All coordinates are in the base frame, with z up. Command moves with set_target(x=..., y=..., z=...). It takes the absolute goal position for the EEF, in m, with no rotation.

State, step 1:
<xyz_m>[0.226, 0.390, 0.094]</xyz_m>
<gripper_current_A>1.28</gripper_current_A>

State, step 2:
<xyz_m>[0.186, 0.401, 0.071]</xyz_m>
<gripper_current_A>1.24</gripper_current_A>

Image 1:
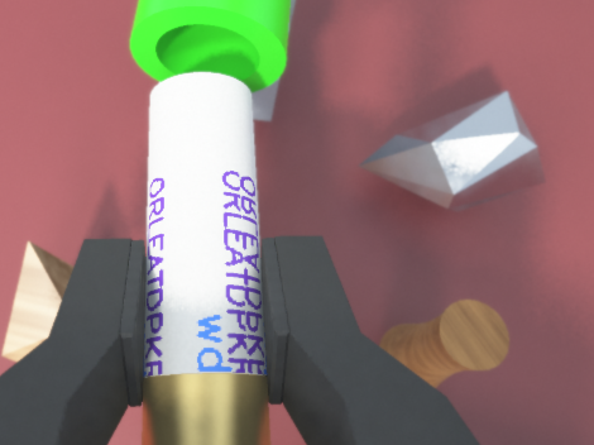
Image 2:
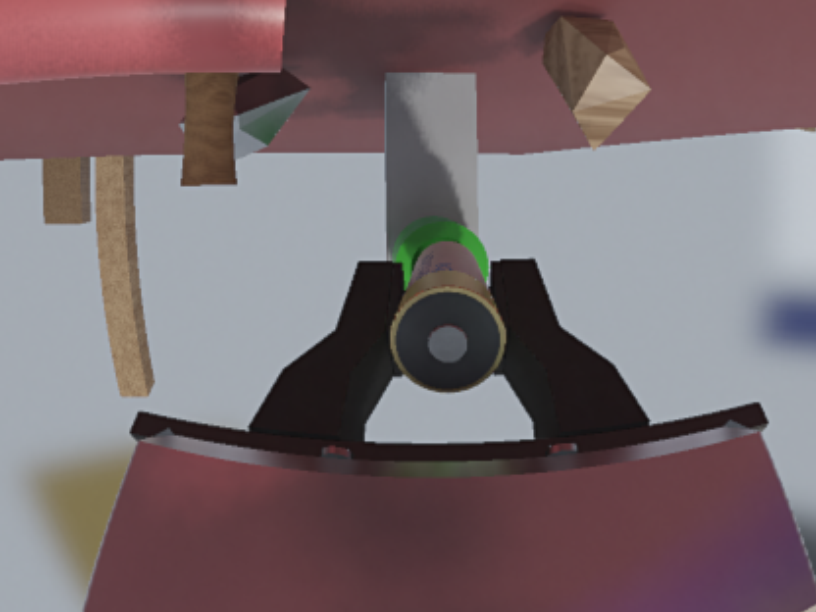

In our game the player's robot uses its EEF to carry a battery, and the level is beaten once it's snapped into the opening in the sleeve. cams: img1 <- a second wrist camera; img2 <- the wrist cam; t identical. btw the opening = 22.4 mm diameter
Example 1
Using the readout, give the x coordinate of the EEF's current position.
0.186
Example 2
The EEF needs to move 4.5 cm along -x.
set_target(x=0.141, y=0.401, z=0.071)
